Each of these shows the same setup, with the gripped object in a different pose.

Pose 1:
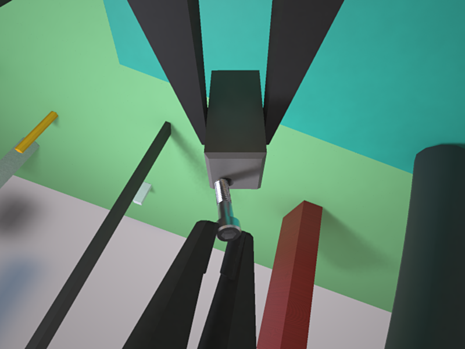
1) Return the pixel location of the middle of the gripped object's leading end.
x=221, y=183

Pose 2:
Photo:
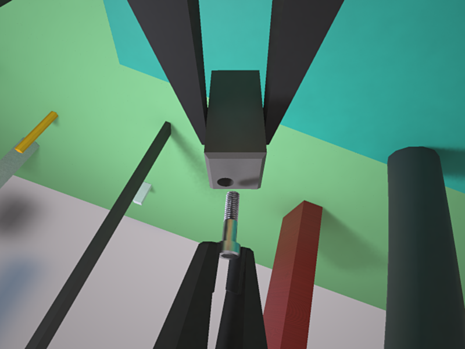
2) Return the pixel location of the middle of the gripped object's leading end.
x=233, y=194

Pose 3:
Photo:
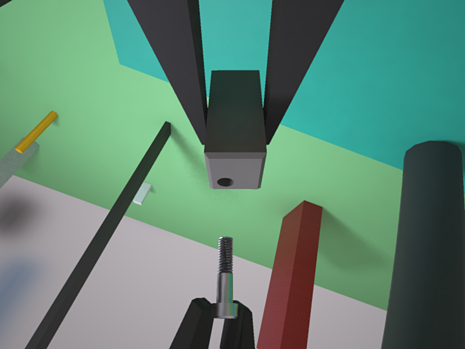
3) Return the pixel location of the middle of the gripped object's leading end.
x=225, y=238

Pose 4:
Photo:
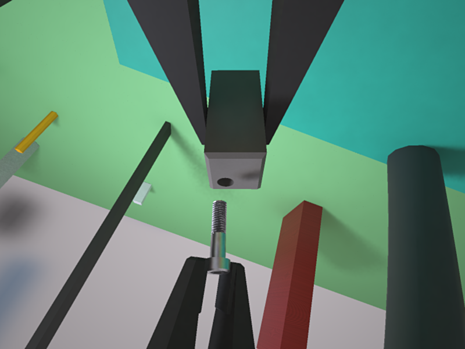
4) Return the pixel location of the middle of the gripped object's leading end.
x=219, y=202

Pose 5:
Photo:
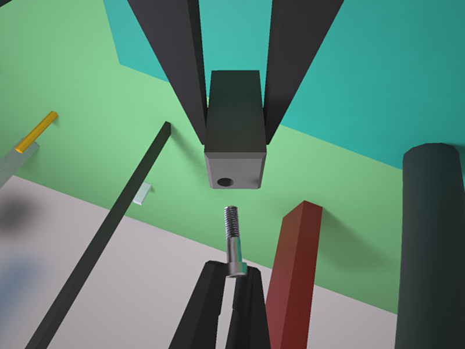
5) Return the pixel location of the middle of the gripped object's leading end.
x=231, y=208

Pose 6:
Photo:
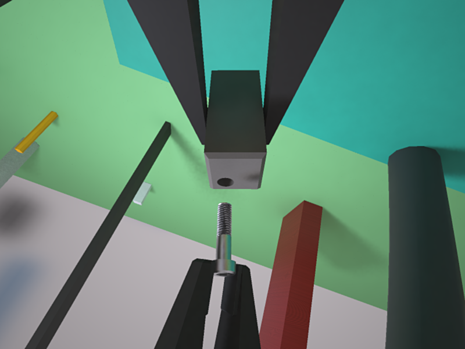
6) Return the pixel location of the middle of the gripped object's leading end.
x=224, y=205

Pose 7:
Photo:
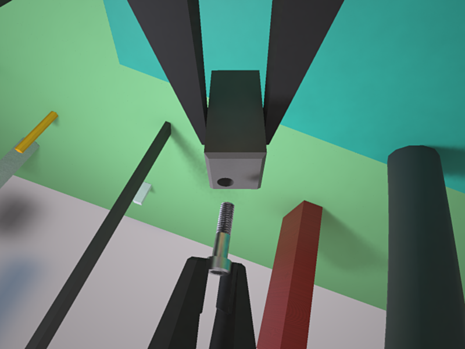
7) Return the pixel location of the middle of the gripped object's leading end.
x=227, y=205

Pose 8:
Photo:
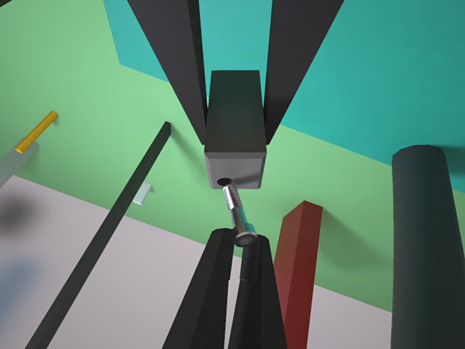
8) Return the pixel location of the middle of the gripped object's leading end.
x=229, y=188
